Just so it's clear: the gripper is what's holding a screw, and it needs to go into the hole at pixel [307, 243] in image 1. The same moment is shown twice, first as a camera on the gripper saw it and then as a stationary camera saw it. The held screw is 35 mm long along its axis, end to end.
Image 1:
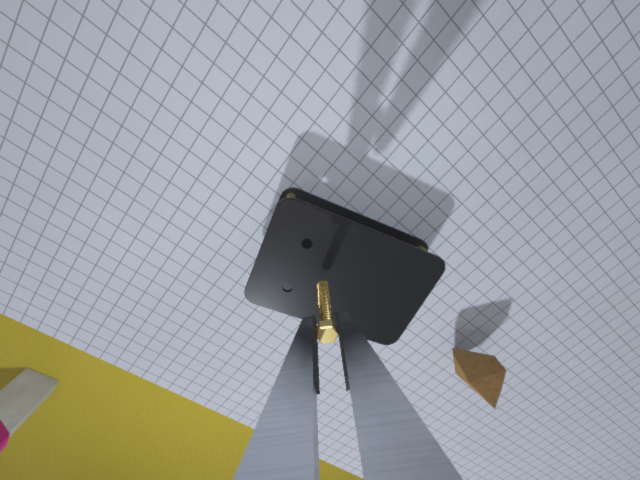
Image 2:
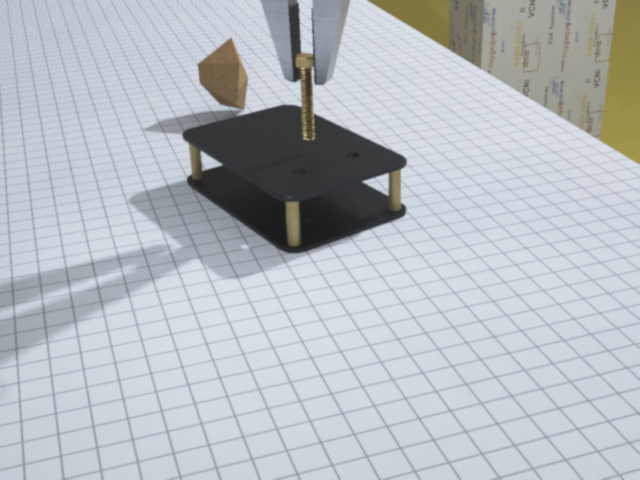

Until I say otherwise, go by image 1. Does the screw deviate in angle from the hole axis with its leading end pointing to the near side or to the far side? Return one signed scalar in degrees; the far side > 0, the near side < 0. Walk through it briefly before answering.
If it were straight, the screw would be seen about 32° from end-on
It's seen about 32° from end-on
Its tail end leans 32 - 32 = 0°
Answer: 0
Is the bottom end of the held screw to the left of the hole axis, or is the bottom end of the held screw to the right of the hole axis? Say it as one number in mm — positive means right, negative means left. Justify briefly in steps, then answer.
Leading end at (322, 284), hole at (307, 243)
Gap along the axis ≈ 5.8 mm
Pushed straight in, it lands at (322, 277)
Its miss has a component of 13.4 px right
Scale that way ≈ 2.05 px/mm
Offset = 13.4 / 2.05 = 6.5 mm
Answer: +6.5
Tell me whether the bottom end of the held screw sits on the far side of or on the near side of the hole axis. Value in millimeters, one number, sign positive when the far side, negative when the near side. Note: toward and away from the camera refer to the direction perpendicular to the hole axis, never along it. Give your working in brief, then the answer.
Image 1: leading end at (322, 284), hole at (307, 243)
Image 2: leading end at (308, 138), hole at (298, 171)
Let g be the gap along the axis, d the offset away from image 1's camera, and s the offset to the right in image 1
s ≈ 6.5 mm
In image 1 it looks 19.4 mm out along the axis: 0.4 g + 0.91 d - 0.06 s = 19.4
In image 2 it looks 13.1 mm out along the axis: 0.92 g + 0.34 d + 0.21 s = 13.1
Solving: g = 5.6 mm, d = 19.3 mm
Answer: +19.3
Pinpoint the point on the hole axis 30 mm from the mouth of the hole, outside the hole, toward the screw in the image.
(306, 276)
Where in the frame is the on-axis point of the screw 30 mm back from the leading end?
(326, 326)
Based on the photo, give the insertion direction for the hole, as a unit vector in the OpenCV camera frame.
[-0.04, -0.39, 0.92]
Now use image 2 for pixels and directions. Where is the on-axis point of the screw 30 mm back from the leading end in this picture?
(305, 67)
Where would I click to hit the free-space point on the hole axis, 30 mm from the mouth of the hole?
(295, 98)
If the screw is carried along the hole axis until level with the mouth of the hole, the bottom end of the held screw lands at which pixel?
(309, 151)
